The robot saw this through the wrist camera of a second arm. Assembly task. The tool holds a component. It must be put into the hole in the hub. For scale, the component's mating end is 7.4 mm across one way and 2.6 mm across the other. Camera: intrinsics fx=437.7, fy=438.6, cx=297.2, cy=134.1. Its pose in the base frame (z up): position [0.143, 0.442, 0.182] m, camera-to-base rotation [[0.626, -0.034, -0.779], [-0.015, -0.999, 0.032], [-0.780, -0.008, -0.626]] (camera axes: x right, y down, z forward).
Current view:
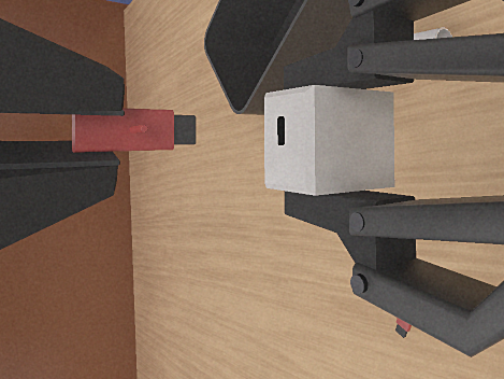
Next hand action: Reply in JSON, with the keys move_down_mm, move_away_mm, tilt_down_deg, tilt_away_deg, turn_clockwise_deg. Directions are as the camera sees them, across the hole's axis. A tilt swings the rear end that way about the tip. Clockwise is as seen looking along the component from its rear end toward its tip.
{"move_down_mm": 0.0, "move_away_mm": -0.3, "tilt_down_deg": 0, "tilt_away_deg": 0, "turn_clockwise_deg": 0}
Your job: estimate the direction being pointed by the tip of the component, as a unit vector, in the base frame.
[0.03, 0.01, -1.00]
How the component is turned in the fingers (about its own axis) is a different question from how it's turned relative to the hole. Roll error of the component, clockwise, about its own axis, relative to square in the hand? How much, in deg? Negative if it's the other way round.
-17.6
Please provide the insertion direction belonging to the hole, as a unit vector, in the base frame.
[0.03, 0.00, -1.00]
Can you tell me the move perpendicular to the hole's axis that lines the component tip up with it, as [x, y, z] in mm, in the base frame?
[0.3, 0.0, 0.0]
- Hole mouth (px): x=281, y=130
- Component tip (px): x=193, y=130
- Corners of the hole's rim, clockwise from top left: x=277, y=116, x=284, y=115, x=284, y=145, x=277, y=145
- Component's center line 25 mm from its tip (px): x=86, y=129
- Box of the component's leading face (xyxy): [191, 115, 196, 144]
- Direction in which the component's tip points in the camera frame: [0.80, 0.00, 0.60]
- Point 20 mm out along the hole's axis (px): x=218, y=130
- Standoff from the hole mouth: 26.7 mm
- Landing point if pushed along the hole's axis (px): x=280, y=130
